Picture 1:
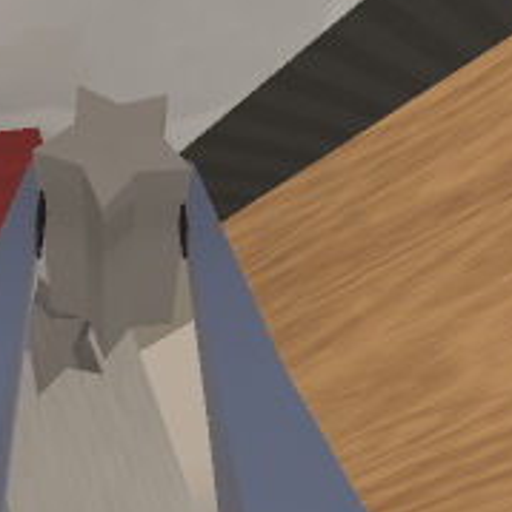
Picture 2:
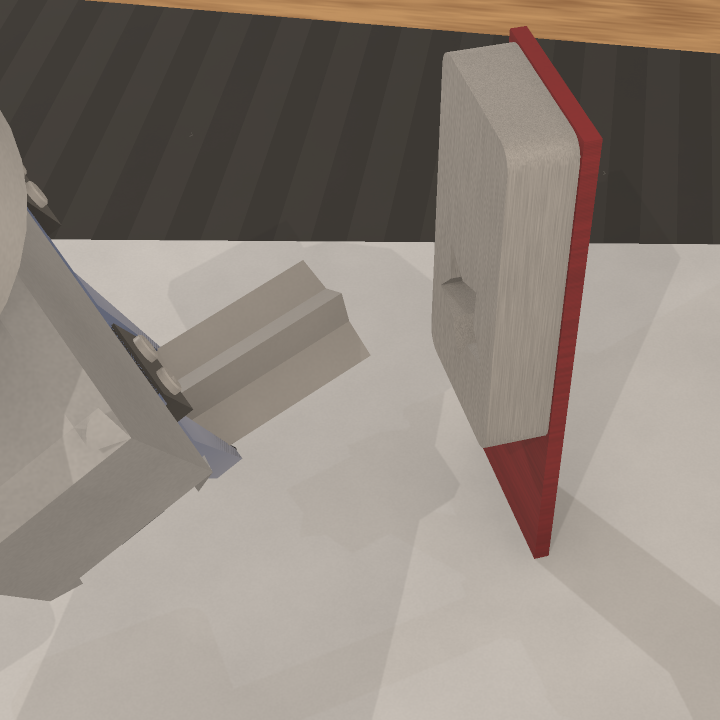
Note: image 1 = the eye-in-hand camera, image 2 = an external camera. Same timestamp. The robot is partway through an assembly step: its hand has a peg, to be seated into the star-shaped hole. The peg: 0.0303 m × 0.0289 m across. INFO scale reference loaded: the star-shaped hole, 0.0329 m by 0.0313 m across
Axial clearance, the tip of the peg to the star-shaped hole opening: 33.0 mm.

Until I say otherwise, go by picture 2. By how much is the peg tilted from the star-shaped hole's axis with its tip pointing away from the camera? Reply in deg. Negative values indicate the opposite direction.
6
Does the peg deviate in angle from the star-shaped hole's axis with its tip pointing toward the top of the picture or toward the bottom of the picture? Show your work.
Tip at (334, 313)
30 mm back along its center line: (237, 374)
If it were straight, that would be at (219, 334)
The difference has a component of 42.2 px toward the bottom of the picture
At about 3.97 px/mm, that's 42.2 / 3.97 = 10.6 mm
Its back end leans asin(10.6 / 30) = 21° that way, so its tip points toward the top of the picture
Answer: up
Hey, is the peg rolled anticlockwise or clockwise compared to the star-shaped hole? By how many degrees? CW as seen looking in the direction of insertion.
anticlockwise, 6 degrees
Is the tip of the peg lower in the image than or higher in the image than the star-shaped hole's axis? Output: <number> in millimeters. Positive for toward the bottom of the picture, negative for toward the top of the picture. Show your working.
Tip at (334, 313), star-shaped hole at (461, 308)
Gap along the axis ≈ 33.0 mm
Pushed straight in, it lands at (456, 290)
Its miss has a component of 18.4 px toward the top of the picture
Scale that way ≈ 3.84 px/mm
Offset = 18.4 / 3.84 = 4.8 mm
Answer: -4.8
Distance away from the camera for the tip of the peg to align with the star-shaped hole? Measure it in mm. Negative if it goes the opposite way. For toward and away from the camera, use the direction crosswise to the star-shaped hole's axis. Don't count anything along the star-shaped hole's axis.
-1.0
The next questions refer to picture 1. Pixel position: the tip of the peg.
(113, 296)
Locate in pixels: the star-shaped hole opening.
(56, 333)
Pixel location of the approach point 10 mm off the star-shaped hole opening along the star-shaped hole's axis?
(67, 321)
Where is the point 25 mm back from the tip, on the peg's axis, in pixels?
(113, 245)
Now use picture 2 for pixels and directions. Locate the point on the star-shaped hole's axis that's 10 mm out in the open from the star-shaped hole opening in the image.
(424, 315)
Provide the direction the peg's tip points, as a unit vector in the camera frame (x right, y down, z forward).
[0.81, -0.52, 0.26]
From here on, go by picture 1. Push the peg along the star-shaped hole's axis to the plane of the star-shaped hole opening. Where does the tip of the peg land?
(71, 340)
